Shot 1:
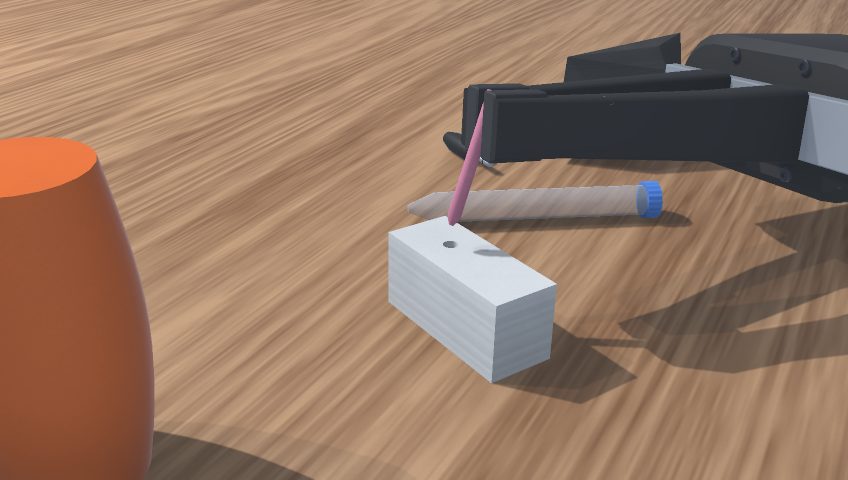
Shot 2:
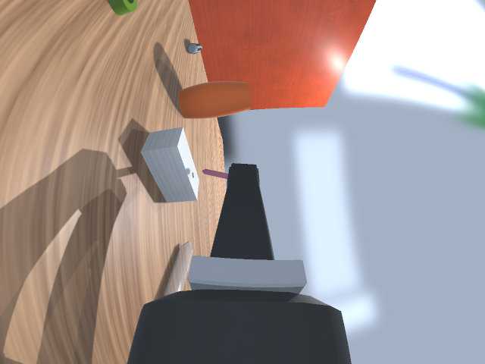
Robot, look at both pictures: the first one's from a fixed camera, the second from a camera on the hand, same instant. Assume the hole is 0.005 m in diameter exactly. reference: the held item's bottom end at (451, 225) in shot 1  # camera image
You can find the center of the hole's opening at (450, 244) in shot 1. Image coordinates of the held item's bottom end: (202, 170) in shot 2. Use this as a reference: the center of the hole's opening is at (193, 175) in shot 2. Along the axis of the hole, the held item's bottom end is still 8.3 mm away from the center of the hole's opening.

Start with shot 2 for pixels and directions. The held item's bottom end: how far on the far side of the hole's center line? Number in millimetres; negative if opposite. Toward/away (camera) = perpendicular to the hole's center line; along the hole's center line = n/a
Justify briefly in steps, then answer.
Shot 2: tip at (202, 170), hole at (193, 175)
Shot 1: tip at (451, 225), hole at (450, 244)
Let g be the gap along the axis, d the offset away from shot 2's camera, and s the offset downward in shot 2
s ≈ -2.6 mm
In shot 2 it looks 8.0 mm out along the axis: 0.97 g + 0.24 d = 8.0
In shot 1 it looks 0.0 mm across the axis (right is positive): -0.99 d + 0.11 s = 0.0
Solving: g = 8.3 mm, d = -0.3 mm
Final answer: -0.3
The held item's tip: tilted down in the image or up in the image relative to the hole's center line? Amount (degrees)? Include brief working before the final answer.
Tip at (202, 170)
20 mm back along its center line: (225, 175)
If it were straight, that would be at (227, 168)
The difference has a component of 7.3 px down in the image
At about 1.29 px/mm, that's 7.3 / 1.29 = 5.7 mm
Its tail end leans asin(5.7 / 20) = 17° that way, so its tip points up in the image
Final answer: Up, 17 degrees
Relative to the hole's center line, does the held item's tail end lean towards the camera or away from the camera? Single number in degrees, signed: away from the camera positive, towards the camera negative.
-14
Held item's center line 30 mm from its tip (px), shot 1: (480, 134)
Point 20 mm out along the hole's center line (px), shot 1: (452, 187)
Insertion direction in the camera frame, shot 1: [-0.02, 0.89, 0.45]
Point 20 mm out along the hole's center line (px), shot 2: (217, 172)
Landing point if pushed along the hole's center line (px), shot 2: (192, 172)
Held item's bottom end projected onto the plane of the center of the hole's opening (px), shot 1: (450, 248)
